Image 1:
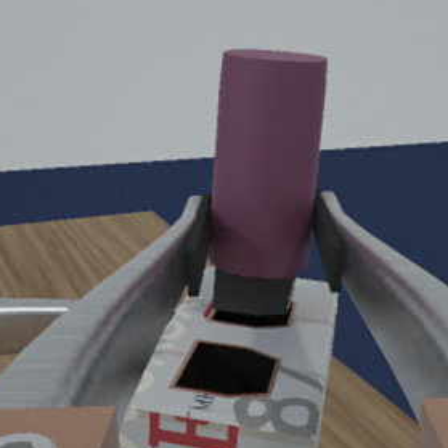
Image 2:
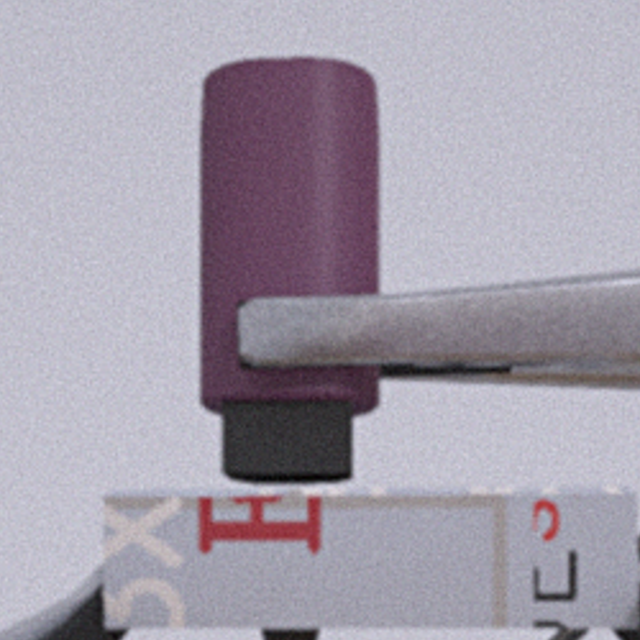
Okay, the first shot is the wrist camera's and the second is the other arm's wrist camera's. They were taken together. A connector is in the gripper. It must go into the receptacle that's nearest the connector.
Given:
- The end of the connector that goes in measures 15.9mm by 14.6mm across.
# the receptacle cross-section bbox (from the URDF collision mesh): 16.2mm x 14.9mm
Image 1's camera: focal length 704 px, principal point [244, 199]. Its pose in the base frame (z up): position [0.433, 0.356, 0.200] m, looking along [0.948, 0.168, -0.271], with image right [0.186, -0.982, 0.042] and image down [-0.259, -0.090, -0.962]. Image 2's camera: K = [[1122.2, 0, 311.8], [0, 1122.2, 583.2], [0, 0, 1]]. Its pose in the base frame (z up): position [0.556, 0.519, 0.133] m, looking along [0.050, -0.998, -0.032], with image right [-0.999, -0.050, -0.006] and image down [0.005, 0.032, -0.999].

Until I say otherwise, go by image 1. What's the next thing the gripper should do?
It's lined up and straight, so guide it straight in.
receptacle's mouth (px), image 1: [254, 308]
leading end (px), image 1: [255, 298]
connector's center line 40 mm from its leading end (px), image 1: [271, 104]
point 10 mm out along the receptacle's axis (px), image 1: [258, 263]
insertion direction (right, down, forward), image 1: [-0.07, 0.96, 0.28]
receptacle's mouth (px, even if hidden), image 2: [290, 497]
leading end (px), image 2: [290, 479]
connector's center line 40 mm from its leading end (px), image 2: [290, 165]
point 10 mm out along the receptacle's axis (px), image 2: [289, 419]
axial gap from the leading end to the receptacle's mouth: 2.3 mm
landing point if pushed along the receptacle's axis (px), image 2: [290, 497]
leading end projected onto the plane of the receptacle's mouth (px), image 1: [254, 308]
